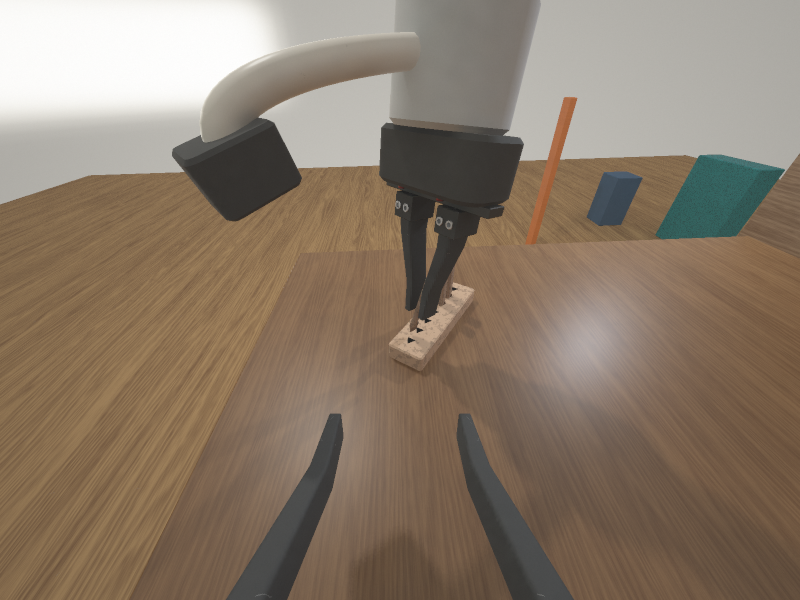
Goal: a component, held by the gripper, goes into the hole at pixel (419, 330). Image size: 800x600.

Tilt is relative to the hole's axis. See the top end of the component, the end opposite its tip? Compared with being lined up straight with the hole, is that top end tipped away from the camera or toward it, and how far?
Toward the camera, 9 degrees.
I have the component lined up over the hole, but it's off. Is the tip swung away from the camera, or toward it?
Away from the camera.
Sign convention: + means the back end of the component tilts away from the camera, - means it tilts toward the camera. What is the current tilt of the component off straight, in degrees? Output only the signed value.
-9
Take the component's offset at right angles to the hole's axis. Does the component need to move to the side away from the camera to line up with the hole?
Yes
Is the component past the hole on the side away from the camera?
No
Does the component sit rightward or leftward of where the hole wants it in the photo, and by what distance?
Leftward, 7 mm
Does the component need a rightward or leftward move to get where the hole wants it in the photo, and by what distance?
Rightward, 7 mm
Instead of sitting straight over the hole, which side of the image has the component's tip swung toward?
Left
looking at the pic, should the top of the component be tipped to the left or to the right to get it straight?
left
